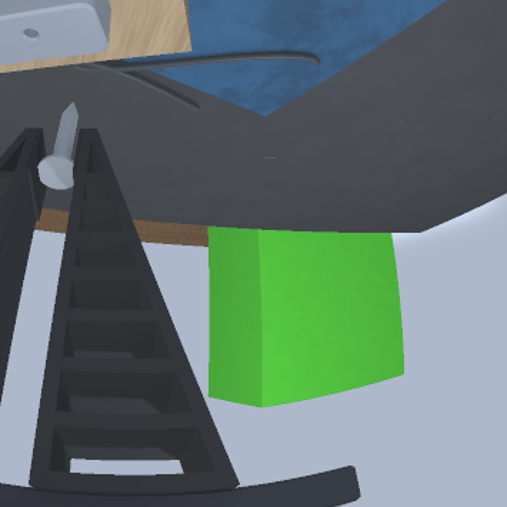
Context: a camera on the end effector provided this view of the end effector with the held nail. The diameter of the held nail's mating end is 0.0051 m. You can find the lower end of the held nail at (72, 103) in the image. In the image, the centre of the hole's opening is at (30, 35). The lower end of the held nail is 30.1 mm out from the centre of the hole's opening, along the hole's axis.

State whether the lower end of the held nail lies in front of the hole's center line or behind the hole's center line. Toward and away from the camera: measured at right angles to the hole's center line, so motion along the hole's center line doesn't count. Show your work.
Leading end at (72, 103), hole at (30, 35)
Gap along the axis ≈ 30.1 mm
Pushed straight in, it lands at (81, 34)
Its miss has a component of 8.7 px toward the viewer
Scale that way ≈ 1.69 px/mm
Offset = 8.7 / 1.69 = 5.1 mm
Answer: in front
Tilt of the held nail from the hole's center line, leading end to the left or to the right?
right
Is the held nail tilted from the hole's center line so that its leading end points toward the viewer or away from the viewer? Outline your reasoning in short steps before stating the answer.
If it were straight, the held nail would be seen about 59° from end-on
It's seen about 32° from end-on
Its rear end leans 59 - 32 = 27° toward the viewer, so its leading end points away from the viewer
Answer: away
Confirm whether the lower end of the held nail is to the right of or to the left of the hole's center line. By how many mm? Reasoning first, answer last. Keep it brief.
Leading end at (72, 103), hole at (30, 35)
Gap along the axis ≈ 30.1 mm
Pushed straight in, it lands at (81, 34)
Its miss has a component of 49.7 px to the right
Scale that way ≈ 2.65 px/mm
Offset = 49.7 / 2.65 = 18.8 mm
Answer: 18.8 mm right
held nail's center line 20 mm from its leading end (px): (65, 138)
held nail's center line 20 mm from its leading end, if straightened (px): (66, 158)
